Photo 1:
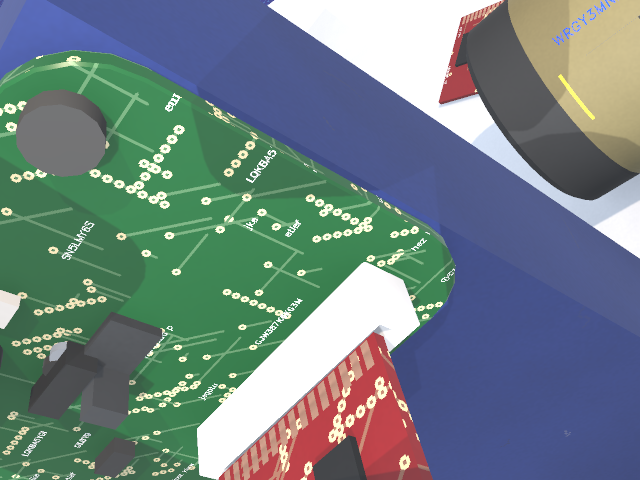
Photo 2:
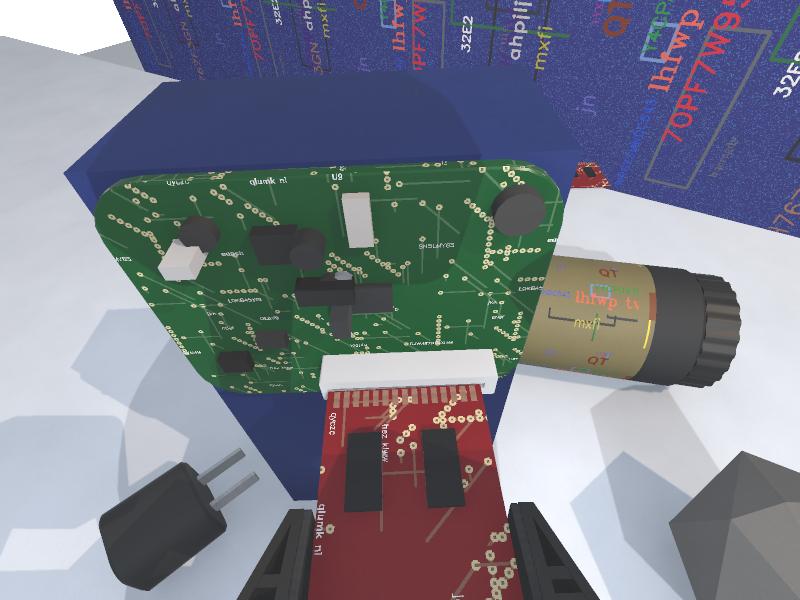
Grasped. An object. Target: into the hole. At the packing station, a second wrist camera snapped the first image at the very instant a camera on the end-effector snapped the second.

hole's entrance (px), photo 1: (301, 404)
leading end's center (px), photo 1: (294, 410)
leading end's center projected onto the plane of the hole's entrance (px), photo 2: (404, 387)
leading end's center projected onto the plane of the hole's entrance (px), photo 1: (294, 408)
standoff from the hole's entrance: 0 mm
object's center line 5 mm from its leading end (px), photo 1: (301, 445)
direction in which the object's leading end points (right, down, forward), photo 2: [-0.04, -0.72, 0.69]
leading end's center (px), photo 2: (404, 389)
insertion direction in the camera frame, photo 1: [-0.18, -0.66, 0.73]
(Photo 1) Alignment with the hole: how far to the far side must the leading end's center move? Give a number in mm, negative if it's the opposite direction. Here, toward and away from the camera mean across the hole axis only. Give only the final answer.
0
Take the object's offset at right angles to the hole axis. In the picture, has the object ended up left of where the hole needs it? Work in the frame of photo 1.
Yes
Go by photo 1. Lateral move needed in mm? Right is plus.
1 mm
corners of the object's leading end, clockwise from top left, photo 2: (328, 391), (480, 383), (479, 387), (329, 395)
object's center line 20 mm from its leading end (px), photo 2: (409, 488)
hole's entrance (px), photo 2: (408, 388)
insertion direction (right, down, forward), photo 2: [-0.02, -0.73, 0.69]
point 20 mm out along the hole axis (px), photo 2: (412, 487)
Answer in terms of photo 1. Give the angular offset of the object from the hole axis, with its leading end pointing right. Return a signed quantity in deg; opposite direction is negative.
-1
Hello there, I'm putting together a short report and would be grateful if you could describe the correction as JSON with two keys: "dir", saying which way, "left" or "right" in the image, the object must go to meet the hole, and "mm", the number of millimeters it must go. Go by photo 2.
{"dir": "right", "mm": 1}
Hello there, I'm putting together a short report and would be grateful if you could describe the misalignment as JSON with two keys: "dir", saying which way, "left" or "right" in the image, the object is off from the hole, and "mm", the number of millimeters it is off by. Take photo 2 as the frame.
{"dir": "left", "mm": 1}
